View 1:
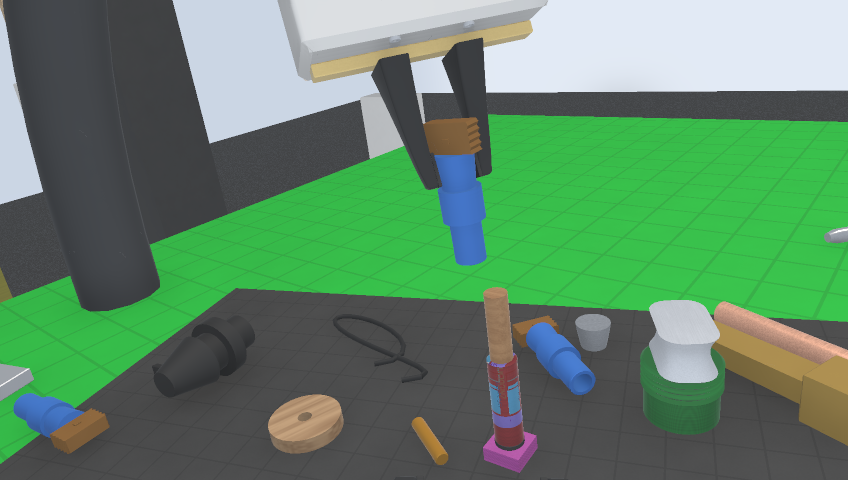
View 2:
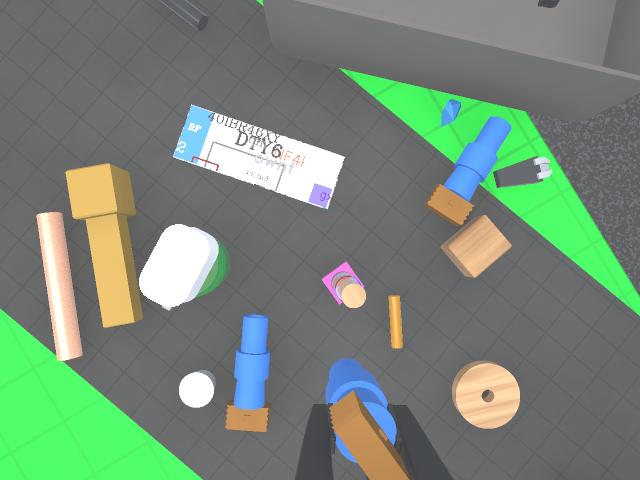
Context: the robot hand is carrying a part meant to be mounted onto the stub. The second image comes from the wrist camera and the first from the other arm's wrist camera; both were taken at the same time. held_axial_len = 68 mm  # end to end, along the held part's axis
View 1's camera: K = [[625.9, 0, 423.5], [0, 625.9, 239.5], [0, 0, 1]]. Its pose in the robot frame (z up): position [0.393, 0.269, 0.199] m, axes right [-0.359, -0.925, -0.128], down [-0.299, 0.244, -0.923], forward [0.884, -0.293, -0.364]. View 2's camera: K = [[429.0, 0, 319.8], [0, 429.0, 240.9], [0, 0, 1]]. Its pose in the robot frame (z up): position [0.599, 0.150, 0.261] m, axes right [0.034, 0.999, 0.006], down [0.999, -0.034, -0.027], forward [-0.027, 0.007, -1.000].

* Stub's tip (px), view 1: (495, 292)
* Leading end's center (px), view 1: (471, 259)
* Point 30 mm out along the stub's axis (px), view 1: (489, 229)
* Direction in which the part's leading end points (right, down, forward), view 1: [0.18, 0.92, 0.34]
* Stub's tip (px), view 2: (353, 295)
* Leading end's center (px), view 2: (346, 375)
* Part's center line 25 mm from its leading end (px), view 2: (353, 397)
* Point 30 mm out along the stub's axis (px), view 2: (360, 304)
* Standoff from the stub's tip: 3 mm
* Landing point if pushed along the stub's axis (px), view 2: (346, 374)
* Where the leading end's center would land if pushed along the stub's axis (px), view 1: (471, 264)
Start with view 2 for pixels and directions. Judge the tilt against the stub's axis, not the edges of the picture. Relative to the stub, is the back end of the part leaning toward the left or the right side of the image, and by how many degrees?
Toward the right side, 2 degrees
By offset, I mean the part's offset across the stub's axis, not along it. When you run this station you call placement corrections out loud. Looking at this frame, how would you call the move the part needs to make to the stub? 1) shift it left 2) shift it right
2
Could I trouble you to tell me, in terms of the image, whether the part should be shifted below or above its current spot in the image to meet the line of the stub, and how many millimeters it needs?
Above, 34 mm
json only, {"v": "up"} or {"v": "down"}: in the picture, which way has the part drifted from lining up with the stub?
{"v": "down"}
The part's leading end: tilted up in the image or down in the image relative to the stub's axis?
Up
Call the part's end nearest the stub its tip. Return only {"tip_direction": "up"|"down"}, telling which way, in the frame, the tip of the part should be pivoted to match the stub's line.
{"tip_direction": "down"}
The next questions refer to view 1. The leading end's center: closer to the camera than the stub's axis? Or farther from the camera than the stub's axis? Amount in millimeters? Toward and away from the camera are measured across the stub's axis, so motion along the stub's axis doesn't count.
33 mm farther
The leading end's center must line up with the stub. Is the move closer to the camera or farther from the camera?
Closer
